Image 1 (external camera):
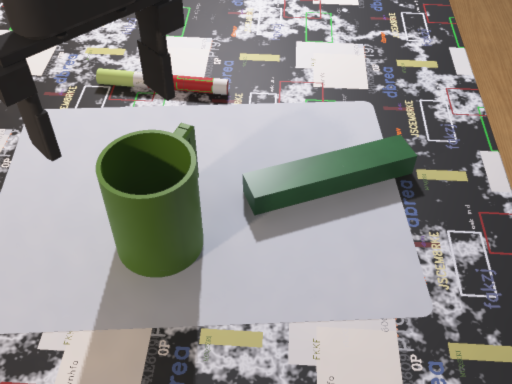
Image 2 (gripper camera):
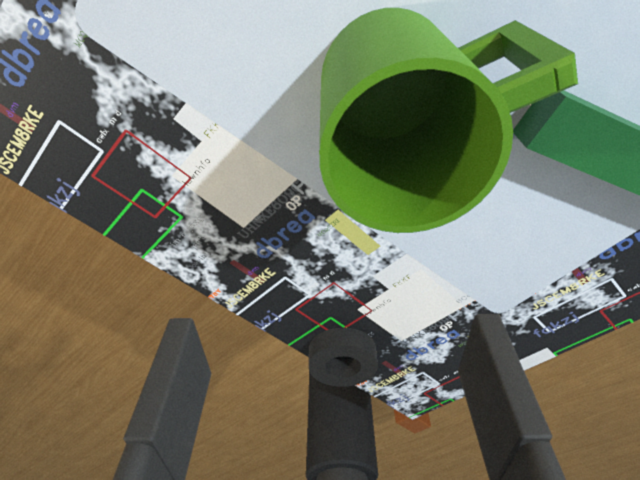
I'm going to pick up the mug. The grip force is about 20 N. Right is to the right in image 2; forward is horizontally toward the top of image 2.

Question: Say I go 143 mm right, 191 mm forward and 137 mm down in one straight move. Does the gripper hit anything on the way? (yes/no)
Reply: no
